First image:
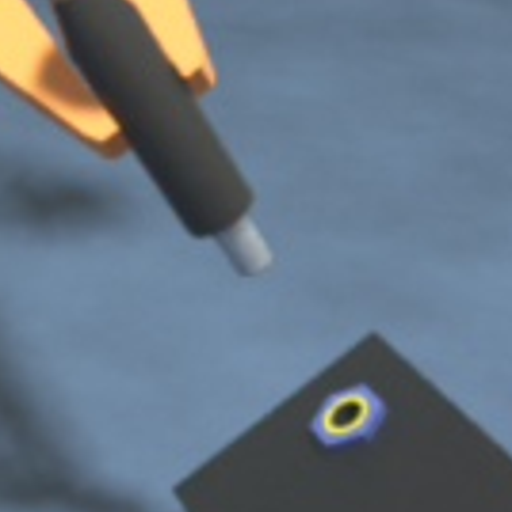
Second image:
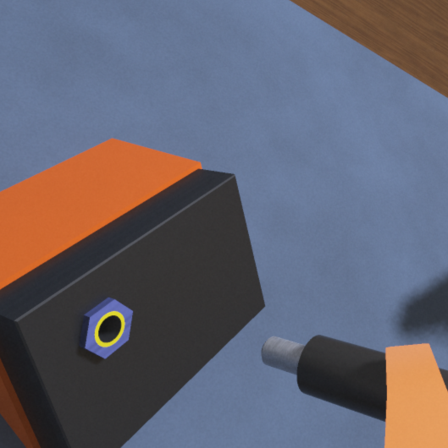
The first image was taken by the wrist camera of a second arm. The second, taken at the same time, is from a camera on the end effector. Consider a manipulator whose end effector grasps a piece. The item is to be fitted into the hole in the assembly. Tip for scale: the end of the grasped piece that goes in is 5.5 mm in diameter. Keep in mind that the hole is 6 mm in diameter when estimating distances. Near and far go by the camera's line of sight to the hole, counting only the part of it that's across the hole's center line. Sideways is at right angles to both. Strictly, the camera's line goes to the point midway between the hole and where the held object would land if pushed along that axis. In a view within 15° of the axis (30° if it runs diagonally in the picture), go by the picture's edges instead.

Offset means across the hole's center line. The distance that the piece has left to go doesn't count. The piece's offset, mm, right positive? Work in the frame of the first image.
2 mm
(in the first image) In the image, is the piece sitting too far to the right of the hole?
Yes
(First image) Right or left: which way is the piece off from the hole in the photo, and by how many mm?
Right, 2 mm
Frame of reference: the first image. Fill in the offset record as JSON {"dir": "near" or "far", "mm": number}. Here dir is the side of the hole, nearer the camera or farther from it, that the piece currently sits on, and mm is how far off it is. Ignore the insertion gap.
{"dir": "near", "mm": 8}
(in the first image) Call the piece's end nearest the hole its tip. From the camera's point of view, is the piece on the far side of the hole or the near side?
The near side
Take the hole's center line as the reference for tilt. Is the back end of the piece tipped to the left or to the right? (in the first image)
right
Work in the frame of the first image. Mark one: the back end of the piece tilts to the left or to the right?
right
